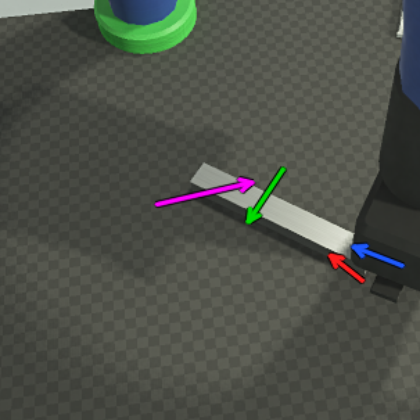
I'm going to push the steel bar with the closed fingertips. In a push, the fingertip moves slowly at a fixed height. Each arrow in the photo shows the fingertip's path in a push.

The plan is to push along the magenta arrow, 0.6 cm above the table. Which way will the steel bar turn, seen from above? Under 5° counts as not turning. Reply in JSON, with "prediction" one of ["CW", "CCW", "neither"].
{"prediction": "CW"}
